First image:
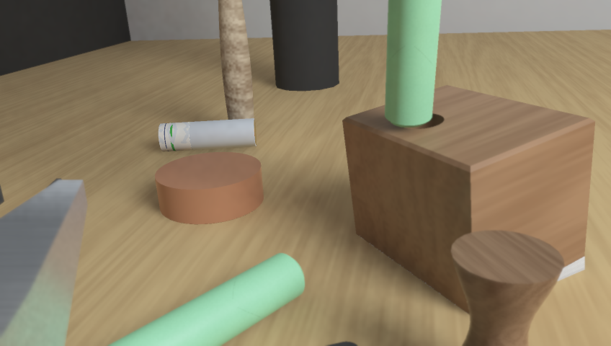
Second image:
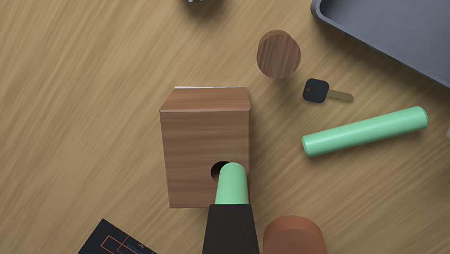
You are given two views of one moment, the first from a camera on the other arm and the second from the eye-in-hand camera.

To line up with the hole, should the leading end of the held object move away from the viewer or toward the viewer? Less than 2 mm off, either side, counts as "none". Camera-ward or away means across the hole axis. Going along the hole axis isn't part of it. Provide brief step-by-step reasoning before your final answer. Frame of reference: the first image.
The first image: tip at [407, 119], hole at [420, 120]
The second image: tip at [232, 174], hole at [223, 172]
Let g be the gap along the axis, d the offset away from the first image's camera, and s the offset to the right in the first image
s ≈ -5.0 mm
In the first image it looks 0.9 mm out along the axis: 0.94 g + 0.34 d = 0.9
In the second image it looks 6.5 mm across the axis (right is positive): -0.56 d - 0.83 s = 6.5
Solving: g = 2.5 mm, d = -4.2 mm
Final answer: Away
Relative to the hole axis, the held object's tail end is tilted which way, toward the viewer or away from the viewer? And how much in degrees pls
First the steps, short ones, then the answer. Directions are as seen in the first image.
If it were straight, the held object would be seen about 71° from end-on
It's seen about 64° from end-on
Its tail end leans 71 - 64 = 7° toward the viewer, so its tip points away from the viewer
Final answer: Toward, 7°
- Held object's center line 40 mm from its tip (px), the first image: [413, 21]
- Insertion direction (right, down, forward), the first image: [0.14, 0.90, 0.40]
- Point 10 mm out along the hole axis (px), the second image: [223, 180]
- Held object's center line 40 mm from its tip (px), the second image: [232, 198]
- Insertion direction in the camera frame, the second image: [0.02, -0.36, 0.93]
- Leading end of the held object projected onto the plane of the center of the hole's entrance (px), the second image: [232, 172]
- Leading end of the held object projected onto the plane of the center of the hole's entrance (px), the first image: [408, 125]
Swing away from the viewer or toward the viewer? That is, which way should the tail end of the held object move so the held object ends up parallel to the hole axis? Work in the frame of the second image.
Away
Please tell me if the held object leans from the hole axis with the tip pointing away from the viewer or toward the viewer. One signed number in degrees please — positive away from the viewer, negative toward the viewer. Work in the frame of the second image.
9
